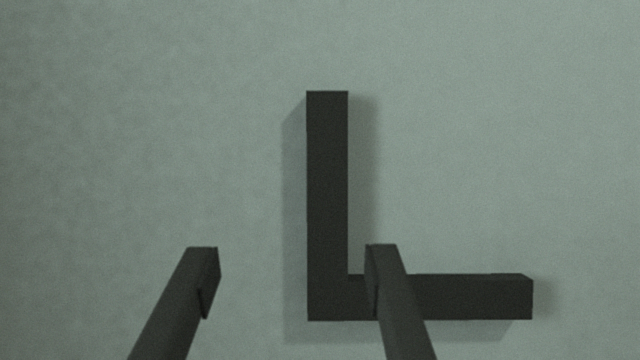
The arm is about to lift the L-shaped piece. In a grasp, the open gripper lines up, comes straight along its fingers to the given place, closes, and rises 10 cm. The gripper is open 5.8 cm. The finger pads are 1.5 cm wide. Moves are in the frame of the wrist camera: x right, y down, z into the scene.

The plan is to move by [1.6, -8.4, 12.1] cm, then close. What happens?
It's held firmly, and lifts cleanly.
